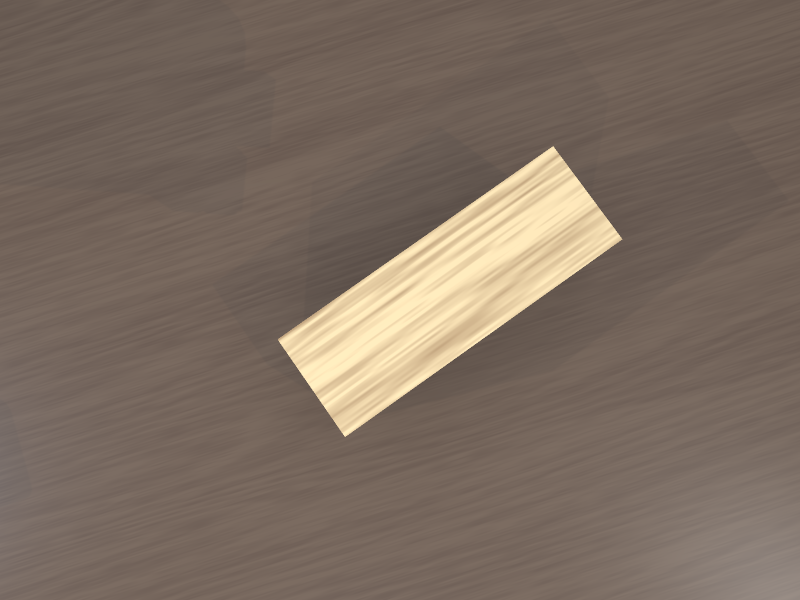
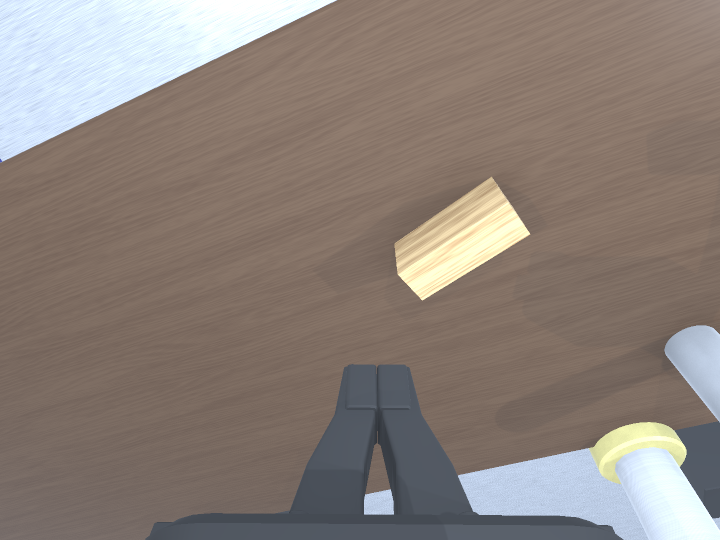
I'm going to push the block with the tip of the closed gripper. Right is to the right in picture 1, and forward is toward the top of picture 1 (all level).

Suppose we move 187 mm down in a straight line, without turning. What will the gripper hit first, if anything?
Nothing
